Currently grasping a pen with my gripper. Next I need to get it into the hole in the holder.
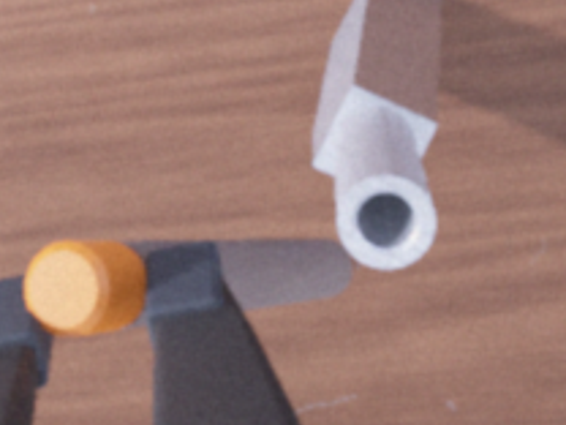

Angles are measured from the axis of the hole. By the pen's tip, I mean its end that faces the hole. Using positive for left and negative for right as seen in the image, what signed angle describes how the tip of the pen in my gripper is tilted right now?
-13.5°
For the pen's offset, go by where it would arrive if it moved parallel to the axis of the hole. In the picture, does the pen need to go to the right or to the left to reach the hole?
It needs to go to the right.
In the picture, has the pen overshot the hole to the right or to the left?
It has overshot to the left.
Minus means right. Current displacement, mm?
6.4 mm
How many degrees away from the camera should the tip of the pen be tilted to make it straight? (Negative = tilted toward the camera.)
-20.4°
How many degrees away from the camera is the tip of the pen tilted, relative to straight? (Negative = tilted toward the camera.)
20.4°
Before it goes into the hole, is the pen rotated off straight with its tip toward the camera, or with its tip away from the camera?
It's rotated with its tip away from the camera.
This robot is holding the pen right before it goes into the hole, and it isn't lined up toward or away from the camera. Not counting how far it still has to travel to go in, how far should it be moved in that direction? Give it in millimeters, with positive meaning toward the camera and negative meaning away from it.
+2.4 mm
